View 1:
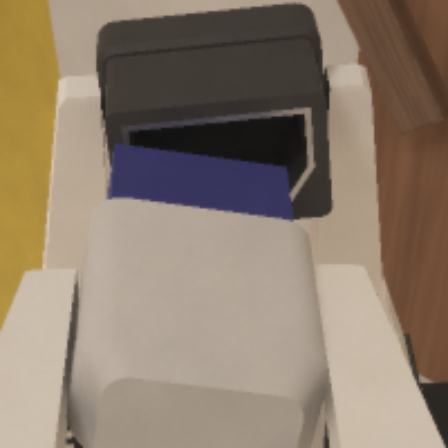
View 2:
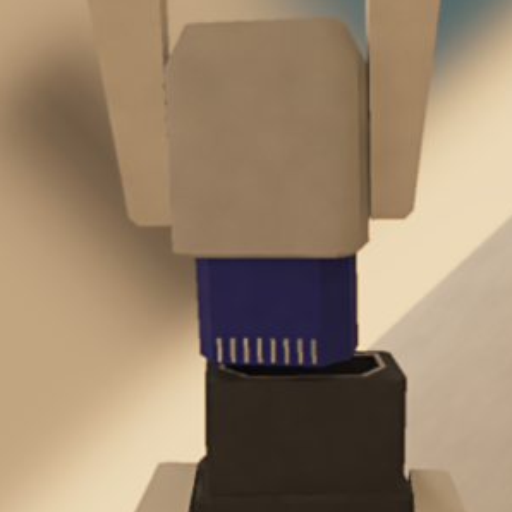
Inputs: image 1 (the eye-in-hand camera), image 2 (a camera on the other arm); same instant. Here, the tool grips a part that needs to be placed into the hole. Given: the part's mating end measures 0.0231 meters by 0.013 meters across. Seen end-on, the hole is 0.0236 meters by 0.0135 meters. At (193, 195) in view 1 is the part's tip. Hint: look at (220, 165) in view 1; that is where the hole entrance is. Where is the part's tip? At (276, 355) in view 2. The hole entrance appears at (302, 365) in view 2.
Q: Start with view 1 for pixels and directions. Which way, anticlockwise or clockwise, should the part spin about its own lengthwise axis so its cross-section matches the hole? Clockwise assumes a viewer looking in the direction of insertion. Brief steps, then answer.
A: Across its tip, its midline runs from (108, 183) to (277, 206)
Matched to the hole, that would run from (108, 202) to (278, 188)
So it's rolled about 15° clockwise
So: Anticlockwise
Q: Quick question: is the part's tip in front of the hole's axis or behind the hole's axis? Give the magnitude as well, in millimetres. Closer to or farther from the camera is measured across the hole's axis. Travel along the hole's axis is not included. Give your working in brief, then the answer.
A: View 1: tip at (193, 195), hole at (220, 165)
View 2: tip at (276, 355), hole at (302, 365)
Let g be the gap along the axis, d the offset away from view 1's camera, and s the offset to the right in view 1
s ≈ -4.1 mm
In view 1 it looks 3.5 mm out along the axis: 0.5 g + 0.87 d + 0.02 s = 3.5
In view 2 it looks 1.4 mm out along the axis: 0.97 g - 0.23 d + 0.01 s = 1.4
Solving: g = 2.2 mm, d = 2.9 mm
So: 2.9 mm behind
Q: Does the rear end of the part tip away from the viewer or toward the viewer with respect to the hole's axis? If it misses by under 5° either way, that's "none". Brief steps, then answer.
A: If it were straight, the part would be seen about 31° from end-on
It's seen about 32° from end-on
Its rear end leans 32 - 31 = 1° away from the viewer, so its tip points toward the viewer
So: none
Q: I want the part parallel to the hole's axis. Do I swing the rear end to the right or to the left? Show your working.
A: Tip at (193, 195)
30 mm back along its center line: (195, 330)
If it were straight, that would be at (203, 328)
The difference has a component of 8.4 px to the left
At about 8.59 px/mm, that's 8.4 / 8.59 = 1.0 mm
Its rear end leans asin(1.0 / 30) = 2° that way, so its tip points to the right
So: Right
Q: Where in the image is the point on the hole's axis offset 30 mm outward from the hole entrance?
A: (235, 293)
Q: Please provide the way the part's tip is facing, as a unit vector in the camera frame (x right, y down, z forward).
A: [-0.01, -0.48, 0.88]
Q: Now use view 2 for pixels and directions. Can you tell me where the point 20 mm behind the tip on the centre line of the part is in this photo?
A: (272, 222)
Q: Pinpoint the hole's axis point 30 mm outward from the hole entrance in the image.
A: (303, 167)
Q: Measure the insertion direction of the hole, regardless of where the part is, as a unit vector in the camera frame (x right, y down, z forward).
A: [0.00, 0.98, 0.18]
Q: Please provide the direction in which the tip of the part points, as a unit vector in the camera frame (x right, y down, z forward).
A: [0.03, 0.98, 0.19]
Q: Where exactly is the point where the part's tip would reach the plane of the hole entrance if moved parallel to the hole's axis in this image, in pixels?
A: (276, 370)
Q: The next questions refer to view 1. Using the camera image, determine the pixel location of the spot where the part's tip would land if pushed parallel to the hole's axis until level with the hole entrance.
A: (192, 187)
